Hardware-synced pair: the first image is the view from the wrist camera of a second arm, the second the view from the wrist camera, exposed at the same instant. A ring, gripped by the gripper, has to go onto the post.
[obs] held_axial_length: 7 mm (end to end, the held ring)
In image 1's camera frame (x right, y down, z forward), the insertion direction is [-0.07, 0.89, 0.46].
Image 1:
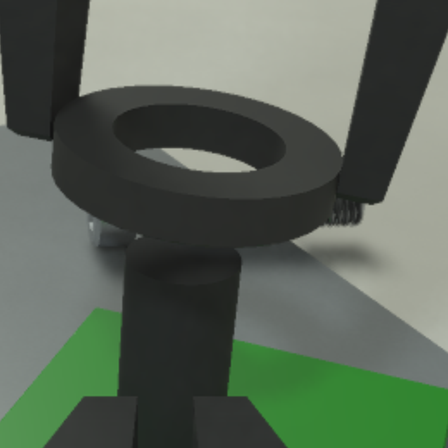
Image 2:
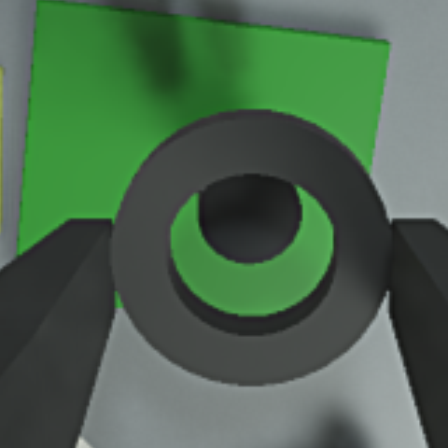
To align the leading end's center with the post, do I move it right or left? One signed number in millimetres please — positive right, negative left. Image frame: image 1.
-0.4
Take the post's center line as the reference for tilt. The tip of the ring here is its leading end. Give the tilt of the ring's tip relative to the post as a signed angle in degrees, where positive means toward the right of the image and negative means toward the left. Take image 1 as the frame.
-3°
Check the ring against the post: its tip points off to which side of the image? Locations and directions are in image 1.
Left
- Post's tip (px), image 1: (183, 256)
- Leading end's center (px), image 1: (192, 182)
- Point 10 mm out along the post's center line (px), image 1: (189, 190)
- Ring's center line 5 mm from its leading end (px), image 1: (197, 147)
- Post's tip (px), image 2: (250, 214)
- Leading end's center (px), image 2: (251, 239)
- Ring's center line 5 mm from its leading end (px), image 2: (251, 252)
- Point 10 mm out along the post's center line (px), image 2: (254, 236)
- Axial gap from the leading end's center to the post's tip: 11.3 mm
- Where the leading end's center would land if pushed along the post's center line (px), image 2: (247, 214)
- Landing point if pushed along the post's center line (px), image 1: (186, 257)
